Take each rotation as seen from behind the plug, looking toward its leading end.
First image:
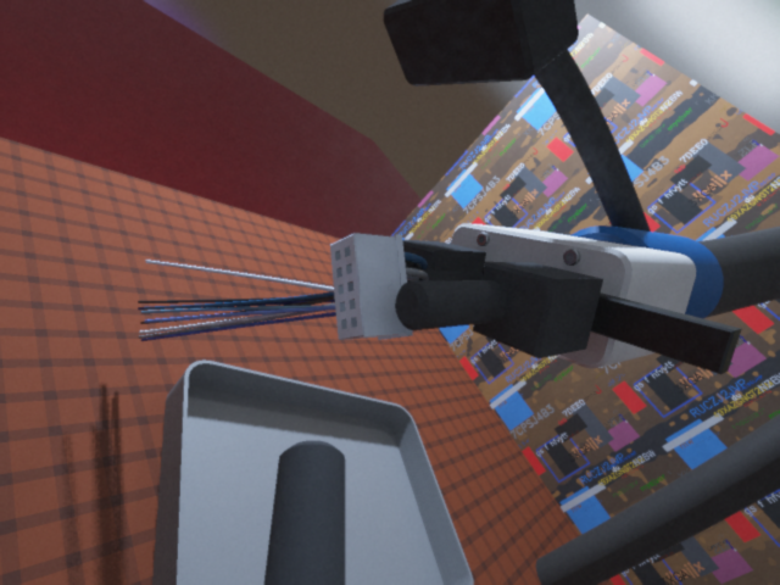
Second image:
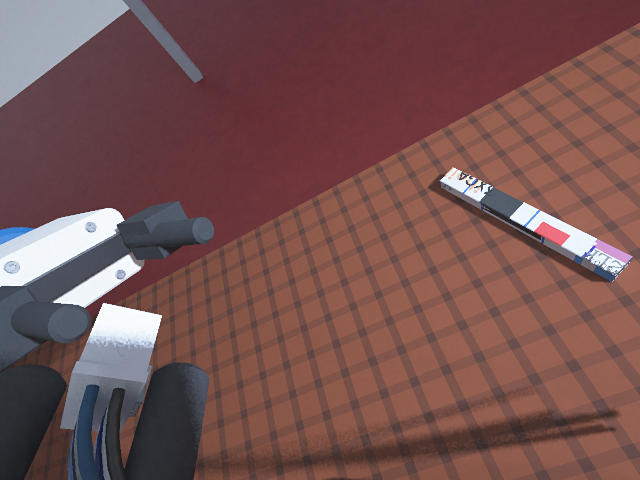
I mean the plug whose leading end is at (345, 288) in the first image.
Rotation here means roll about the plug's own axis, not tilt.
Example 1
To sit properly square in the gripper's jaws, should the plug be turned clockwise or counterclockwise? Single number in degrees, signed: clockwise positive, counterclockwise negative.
-24
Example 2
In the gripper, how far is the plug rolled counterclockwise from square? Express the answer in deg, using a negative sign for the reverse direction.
-24
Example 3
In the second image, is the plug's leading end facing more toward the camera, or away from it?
Away
